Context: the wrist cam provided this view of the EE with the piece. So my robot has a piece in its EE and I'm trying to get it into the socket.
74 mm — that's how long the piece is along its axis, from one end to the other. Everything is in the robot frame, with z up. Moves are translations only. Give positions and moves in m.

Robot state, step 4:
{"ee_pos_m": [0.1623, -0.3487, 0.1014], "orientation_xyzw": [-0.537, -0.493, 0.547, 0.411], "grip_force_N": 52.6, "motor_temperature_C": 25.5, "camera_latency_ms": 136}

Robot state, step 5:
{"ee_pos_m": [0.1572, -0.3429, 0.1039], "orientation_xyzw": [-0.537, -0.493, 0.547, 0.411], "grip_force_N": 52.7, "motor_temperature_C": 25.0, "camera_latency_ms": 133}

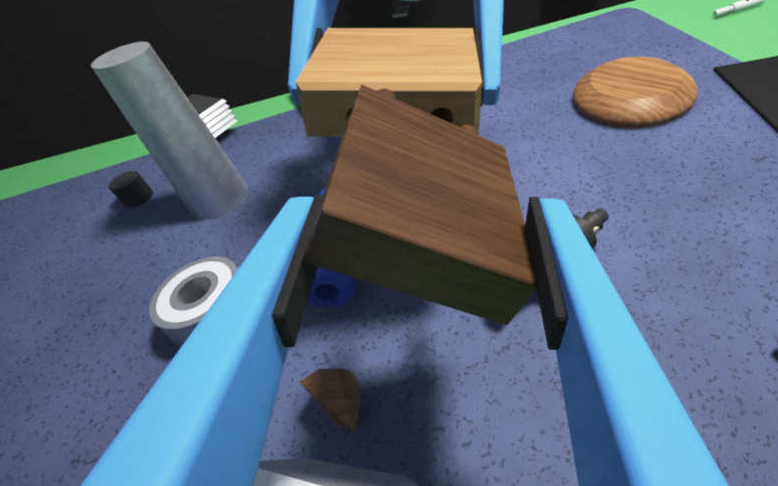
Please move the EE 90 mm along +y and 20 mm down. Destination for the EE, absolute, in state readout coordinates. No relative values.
[0.1572, -0.2529, 0.0839]
